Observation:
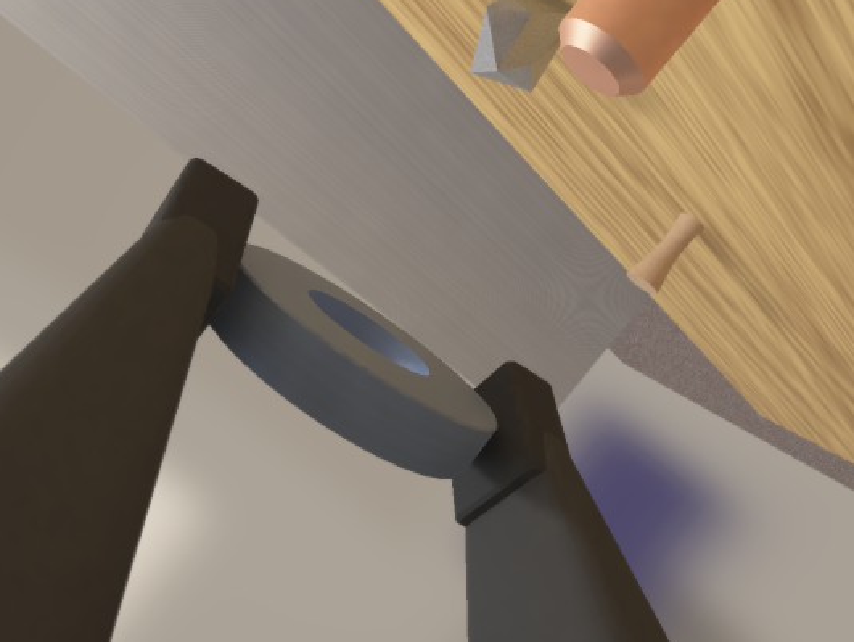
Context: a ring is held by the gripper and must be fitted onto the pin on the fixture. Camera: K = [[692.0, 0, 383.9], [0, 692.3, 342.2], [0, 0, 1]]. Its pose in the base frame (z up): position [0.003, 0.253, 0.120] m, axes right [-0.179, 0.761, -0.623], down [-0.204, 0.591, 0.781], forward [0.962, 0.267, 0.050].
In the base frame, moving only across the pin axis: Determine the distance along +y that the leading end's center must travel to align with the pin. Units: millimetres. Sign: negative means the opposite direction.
0

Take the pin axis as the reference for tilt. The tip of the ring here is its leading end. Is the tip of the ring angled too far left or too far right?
Too far left

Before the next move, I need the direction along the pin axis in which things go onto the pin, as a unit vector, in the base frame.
[-0.07, 0.00, -1.00]

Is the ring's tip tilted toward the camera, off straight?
Yes.

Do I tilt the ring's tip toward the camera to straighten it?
No.

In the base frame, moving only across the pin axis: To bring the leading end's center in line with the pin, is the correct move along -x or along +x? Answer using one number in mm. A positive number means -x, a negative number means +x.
1

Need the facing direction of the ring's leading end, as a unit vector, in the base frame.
[-0.09, -0.09, -0.99]

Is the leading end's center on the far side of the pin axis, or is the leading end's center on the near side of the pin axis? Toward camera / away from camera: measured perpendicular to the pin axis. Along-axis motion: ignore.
far side

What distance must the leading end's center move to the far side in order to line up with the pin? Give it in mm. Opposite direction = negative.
-1
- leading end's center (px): (369, 331)
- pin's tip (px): (589, 71)
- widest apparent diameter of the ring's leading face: 320 px
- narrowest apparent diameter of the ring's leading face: 53 px
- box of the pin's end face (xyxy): [561, 45, 619, 96]
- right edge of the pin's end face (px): (617, 94)
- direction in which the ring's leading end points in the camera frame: [0.56, -0.81, -0.16]
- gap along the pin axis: 41 mm
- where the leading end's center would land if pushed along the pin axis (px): (584, 71)
